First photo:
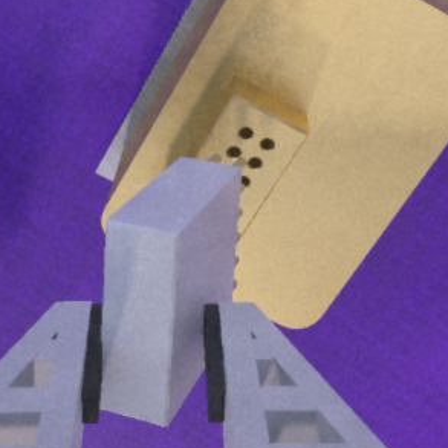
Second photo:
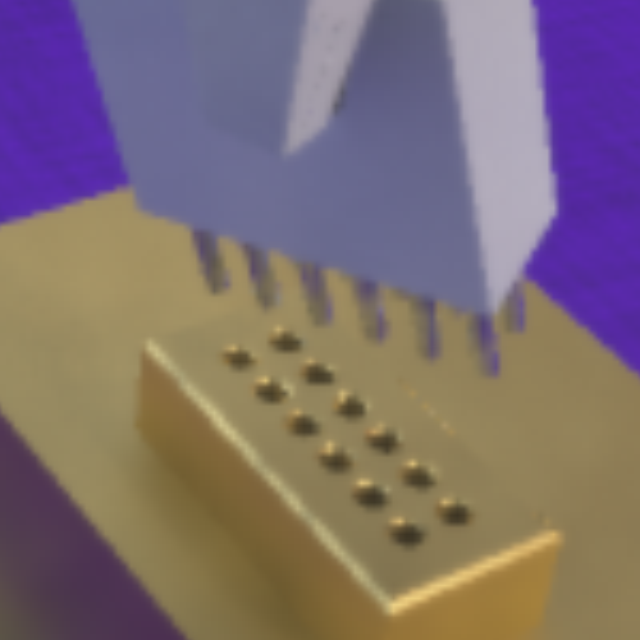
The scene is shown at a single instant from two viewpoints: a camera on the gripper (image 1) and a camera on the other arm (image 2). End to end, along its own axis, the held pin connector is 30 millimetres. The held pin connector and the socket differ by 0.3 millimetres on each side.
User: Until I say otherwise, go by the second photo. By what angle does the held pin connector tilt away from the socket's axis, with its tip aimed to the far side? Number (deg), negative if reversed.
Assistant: 12
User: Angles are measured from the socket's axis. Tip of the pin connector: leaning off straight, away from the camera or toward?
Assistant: Away
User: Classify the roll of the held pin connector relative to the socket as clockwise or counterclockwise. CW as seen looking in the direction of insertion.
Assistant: counterclockwise
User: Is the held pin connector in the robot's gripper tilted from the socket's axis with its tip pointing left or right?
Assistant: right
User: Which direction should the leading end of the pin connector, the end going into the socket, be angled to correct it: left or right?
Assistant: left
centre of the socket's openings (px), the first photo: [226, 186]
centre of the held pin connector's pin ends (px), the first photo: [224, 221]
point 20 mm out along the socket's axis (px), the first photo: [222, 263]
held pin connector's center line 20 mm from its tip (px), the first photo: [171, 284]
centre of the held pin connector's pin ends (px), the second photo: [362, 303]
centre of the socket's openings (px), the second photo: [343, 431]
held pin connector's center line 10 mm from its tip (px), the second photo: [336, 184]
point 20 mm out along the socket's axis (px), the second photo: [384, 159]
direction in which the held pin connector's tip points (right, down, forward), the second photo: [0.17, 0.66, 0.73]
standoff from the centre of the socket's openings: 9.8 mm
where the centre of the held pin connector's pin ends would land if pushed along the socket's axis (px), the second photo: [343, 431]
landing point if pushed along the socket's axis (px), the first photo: [226, 186]
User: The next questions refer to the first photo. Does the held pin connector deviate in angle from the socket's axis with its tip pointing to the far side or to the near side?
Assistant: far side
